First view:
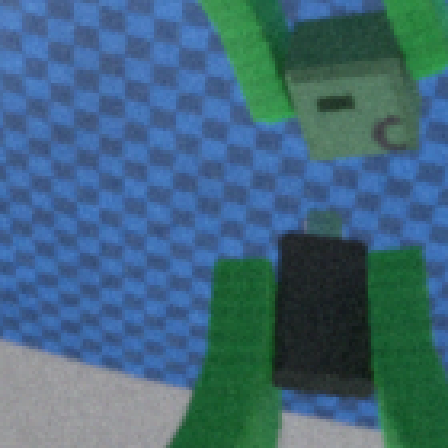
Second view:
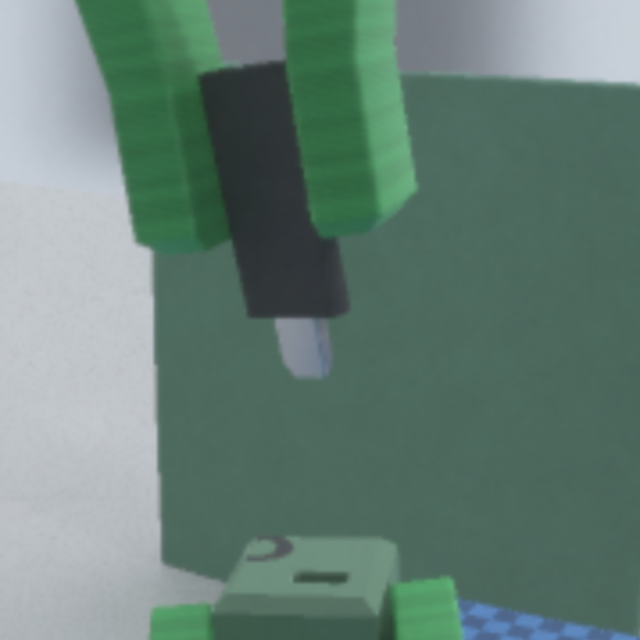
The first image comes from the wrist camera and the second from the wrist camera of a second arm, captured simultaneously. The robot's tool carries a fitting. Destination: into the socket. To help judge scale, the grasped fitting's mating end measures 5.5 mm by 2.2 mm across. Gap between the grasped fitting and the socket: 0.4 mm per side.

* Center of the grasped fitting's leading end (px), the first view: [323, 213]
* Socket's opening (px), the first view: [335, 103]
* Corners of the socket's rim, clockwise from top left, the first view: [314, 98], [352, 94], [356, 108], [318, 112]
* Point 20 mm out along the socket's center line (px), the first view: [323, 186]
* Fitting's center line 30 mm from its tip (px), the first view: [323, 357]
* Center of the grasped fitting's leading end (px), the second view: [311, 375]
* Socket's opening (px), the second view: [320, 577]
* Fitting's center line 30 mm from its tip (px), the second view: [257, 110]
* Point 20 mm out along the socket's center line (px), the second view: [310, 413]
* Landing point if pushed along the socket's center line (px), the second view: [323, 570]
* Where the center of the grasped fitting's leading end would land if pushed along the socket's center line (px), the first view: [337, 113]
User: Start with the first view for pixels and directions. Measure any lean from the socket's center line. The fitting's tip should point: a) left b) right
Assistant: b
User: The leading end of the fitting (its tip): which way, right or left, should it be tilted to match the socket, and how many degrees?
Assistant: Right, 5°
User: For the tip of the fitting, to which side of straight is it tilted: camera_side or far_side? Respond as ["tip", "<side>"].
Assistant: ["tip", "far_side"]
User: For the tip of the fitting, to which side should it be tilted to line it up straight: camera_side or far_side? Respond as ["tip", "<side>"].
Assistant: ["tip", "camera_side"]
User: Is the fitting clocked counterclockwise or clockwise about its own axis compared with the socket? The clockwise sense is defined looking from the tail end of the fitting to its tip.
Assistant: Clockwise
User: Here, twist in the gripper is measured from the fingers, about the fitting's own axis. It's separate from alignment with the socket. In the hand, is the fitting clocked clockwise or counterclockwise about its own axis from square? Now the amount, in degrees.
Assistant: Can't tell exactly from this view: probably between 38 degrees clockwise and 9 degrees clockwise. A closer look or another angle would help.
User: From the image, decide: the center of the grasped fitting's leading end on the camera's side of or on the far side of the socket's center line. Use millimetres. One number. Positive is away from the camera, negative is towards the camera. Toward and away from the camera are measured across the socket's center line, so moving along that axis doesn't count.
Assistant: +1.9
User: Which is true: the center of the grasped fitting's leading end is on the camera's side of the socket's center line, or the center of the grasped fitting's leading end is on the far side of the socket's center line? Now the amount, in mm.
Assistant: Far side, 1.9 mm
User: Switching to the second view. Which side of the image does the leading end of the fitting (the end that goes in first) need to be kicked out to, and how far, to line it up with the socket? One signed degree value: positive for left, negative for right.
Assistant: 8°
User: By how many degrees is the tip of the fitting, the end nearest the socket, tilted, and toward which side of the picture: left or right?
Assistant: 8° to the right
